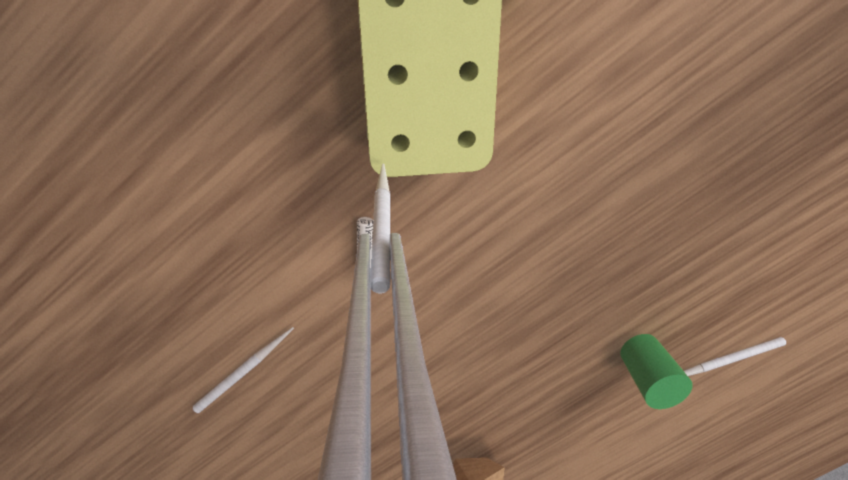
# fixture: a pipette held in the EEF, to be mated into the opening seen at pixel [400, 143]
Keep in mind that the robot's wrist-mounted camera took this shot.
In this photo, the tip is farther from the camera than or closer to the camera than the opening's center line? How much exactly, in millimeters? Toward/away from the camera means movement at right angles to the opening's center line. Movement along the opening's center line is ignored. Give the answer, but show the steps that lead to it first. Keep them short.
Tip at [383, 164], opening at [400, 143]
Gap along the axis ≈ 2.6 mm
Pushed straight in, it lands at [382, 162]
Its miss has a component of 15.6 px farther from the camera
Scale that way ≈ 1.97 px/mm
Offset = 15.6 / 1.97 = 7.9 mm
So: 7.9 mm farther
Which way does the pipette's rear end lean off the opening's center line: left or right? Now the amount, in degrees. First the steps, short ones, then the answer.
Tip at [383, 164]
50 mm back along its center line: [381, 214]
If it were straight, that would be at [391, 215]
The difference has a component of 8.9 px left
At about 2.53 px/mm, that's 8.9 / 2.53 = 3.5 mm
Its rear end leans asin(3.5 / 50) = 4° that way, so its tip points right
So: 4 degrees left
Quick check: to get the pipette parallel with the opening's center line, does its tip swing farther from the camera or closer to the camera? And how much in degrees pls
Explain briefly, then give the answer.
Tip at [383, 164]
50 mm back along its center line: [381, 214]
If it were straight, that would be at [391, 215]
The difference has a component of 2.6 px closer to the camera
At about 2.22 px/mm, that's 2.6 / 2.22 = 1.2 mm
Its rear end leans asin(1.2 / 50) = 1° that way, so its tip points farther from the camera
So: 1 degree closer
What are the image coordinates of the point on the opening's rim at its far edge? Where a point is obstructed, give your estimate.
[402, 152]
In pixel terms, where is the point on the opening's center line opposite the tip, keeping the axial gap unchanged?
[400, 145]
